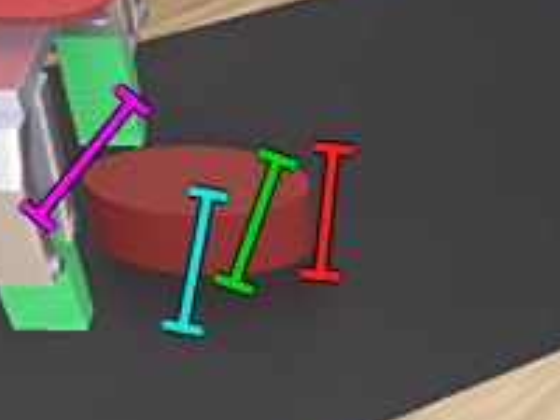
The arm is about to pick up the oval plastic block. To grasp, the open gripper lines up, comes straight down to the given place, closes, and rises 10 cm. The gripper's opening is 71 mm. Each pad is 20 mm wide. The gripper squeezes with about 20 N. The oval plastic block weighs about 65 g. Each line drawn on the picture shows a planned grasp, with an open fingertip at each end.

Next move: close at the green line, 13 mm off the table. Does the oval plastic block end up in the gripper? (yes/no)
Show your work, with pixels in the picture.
Open fingertips: [233, 284] and [277, 159]
Way in: clear.
The fingers overlap it by 16 mm from their tips.
Width at the pads: 37 mm
Once gripped, the pads press on it about 10° from head-on.
Weight: about 65 g
Center of mass: [201, 210], 21 mm horizontally from the middle of where it's gripped
The pads can hold that.
Answer: yes
